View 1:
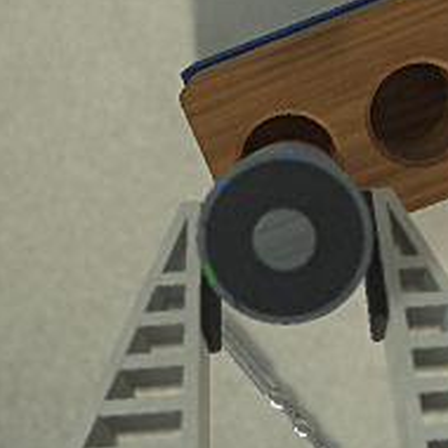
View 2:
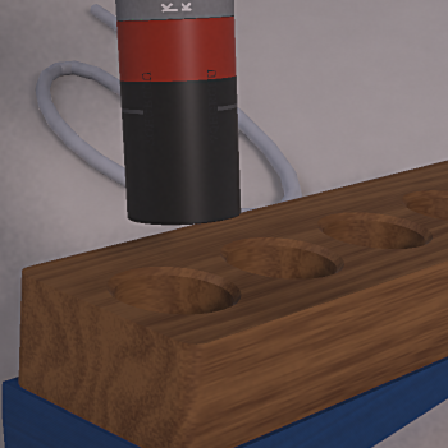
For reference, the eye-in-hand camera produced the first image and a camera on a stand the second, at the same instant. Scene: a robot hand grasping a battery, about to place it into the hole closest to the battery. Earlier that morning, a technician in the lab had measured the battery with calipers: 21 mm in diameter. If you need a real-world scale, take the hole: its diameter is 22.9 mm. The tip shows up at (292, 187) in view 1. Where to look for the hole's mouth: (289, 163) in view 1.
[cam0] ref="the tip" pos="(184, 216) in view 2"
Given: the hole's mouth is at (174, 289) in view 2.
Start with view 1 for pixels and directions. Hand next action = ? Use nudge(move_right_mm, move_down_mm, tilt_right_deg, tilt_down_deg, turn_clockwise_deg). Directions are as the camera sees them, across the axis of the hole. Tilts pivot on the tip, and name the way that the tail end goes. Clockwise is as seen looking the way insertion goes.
nudge(-0.2, -1.6, 2, 11, 0)
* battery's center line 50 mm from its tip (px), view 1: (287, 217)
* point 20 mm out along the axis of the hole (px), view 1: (292, 186)
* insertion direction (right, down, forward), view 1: [-0.04, -0.30, 0.95]
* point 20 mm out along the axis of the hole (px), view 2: (181, 187)
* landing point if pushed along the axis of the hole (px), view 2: (178, 292)
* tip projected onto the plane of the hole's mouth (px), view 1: (290, 170)
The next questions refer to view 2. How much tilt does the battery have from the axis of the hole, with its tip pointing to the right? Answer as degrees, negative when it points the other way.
7
